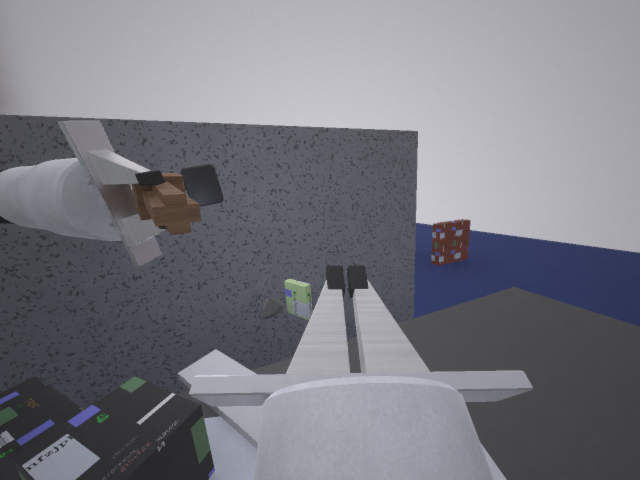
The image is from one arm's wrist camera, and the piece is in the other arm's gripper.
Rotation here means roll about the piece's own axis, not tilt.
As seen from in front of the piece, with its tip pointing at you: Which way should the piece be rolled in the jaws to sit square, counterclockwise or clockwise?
Counterclockwise
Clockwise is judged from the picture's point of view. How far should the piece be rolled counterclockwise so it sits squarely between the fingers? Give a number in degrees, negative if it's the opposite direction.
10
